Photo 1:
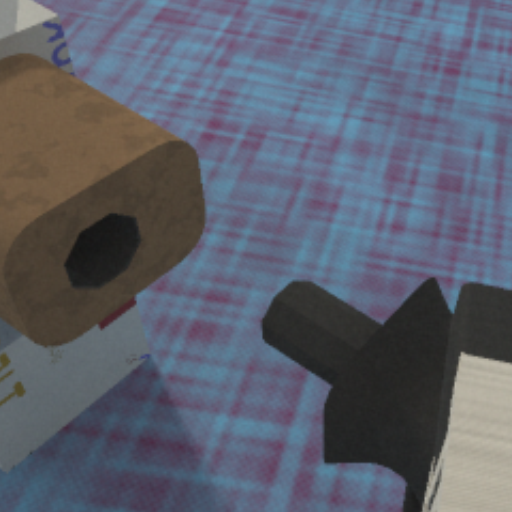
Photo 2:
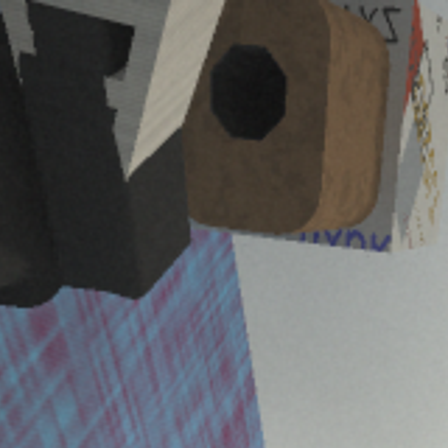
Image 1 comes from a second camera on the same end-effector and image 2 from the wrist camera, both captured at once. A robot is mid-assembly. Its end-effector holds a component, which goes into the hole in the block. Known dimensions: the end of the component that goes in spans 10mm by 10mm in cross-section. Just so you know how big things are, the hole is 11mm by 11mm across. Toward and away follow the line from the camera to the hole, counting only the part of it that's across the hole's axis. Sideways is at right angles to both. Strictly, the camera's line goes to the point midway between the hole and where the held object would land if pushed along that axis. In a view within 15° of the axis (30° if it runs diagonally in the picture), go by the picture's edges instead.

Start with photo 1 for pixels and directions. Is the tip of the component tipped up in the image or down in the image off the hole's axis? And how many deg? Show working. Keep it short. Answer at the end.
Tip at (285, 309)
20 mm back along its center line: (398, 380)
If it were straight, that would be at (398, 380)
The difference has a component of 0.0 px up in the image
At about 7.43 px/mm, that's 0.0 / 7.43 = 0.0 mm
Its back end leans asin(0.0 / 20) = 0° that way
Answer: 0 deg
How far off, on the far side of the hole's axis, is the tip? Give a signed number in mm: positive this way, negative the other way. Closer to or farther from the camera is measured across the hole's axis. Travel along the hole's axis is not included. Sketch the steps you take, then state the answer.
Photo 1: tip at (285, 309), hole at (104, 252)
Photo 2: tip at (135, 170), hole at (247, 93)
Let g be the gap along the axis, d the offset away from photo 1's camera, and s the offset downward in photo 1
s ≈ -6.7 mm
In photo 1 it looks 23.4 mm out along the axis: 0.8 g + 0.61 d + 0.02 s = 23.4
In photo 2 it looks 11.1 mm across the axis (down is positive): 0.56 d - 0.83 s = 11.1
Solving: g = 21.9 mm, d = 9.9 mm
Answer: 9.9
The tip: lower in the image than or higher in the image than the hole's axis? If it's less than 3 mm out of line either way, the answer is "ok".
Higher
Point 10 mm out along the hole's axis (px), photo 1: (158, 287)
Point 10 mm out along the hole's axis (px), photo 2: (217, 86)
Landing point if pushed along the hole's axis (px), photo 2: (210, 173)
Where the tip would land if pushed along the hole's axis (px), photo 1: (171, 237)
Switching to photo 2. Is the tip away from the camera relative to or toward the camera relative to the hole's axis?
Away
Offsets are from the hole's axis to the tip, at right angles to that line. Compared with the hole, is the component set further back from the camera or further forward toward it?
Further back
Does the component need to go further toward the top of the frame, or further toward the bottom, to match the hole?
Further toward the top
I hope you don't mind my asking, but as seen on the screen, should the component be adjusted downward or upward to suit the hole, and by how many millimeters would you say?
Upward, 10.7 mm
